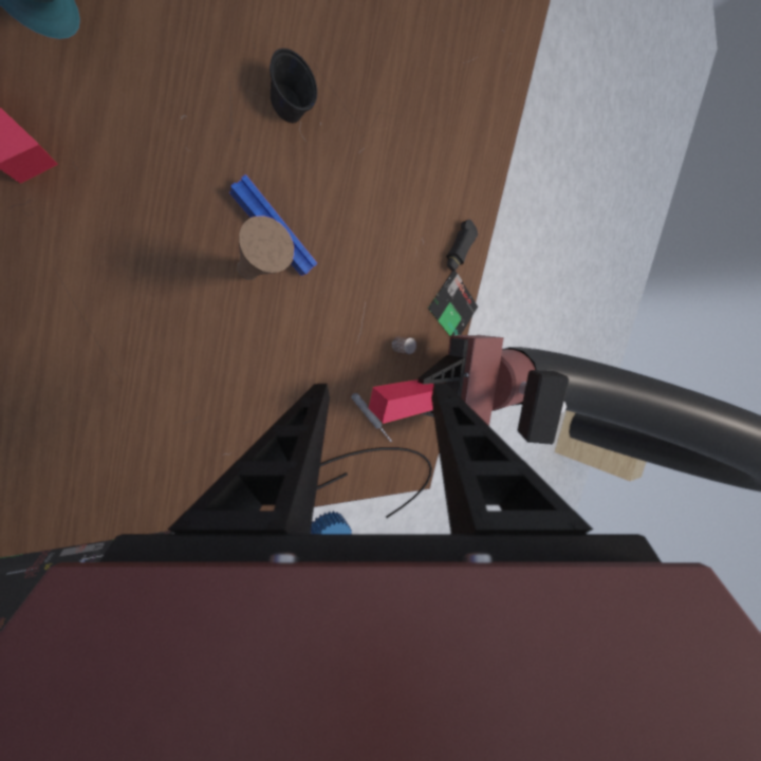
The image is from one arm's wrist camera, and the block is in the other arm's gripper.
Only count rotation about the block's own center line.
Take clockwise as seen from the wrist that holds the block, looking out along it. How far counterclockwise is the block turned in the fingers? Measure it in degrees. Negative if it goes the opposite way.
15
